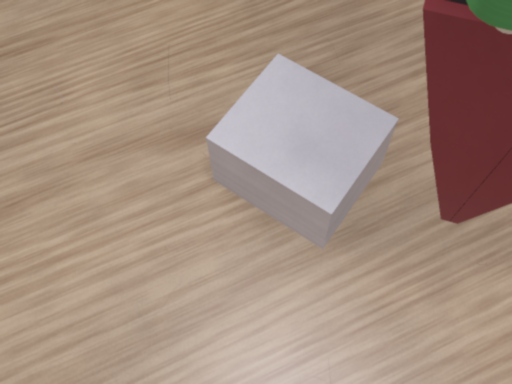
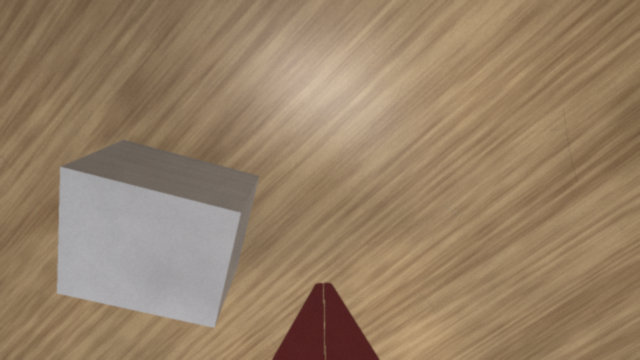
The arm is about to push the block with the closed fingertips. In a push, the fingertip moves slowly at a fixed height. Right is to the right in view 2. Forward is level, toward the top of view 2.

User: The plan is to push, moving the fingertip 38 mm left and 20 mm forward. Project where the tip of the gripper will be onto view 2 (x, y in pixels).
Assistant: [208, 235]

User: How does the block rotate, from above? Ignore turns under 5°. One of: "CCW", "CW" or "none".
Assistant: CCW
